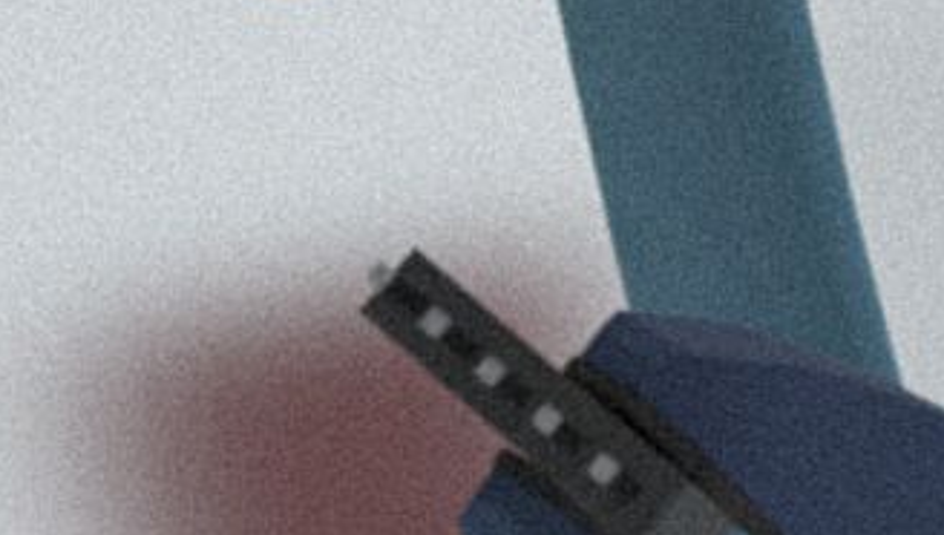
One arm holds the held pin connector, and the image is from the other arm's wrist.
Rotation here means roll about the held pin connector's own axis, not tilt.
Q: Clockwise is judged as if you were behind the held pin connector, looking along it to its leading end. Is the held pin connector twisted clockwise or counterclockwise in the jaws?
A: counterclockwise

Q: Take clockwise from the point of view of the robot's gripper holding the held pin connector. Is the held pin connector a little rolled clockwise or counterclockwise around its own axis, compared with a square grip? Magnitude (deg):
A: counterclockwise, 5 degrees

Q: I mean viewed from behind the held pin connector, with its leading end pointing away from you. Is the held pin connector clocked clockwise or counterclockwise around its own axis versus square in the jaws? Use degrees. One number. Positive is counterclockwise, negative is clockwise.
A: 5

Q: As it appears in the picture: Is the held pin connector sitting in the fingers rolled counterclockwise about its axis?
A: no
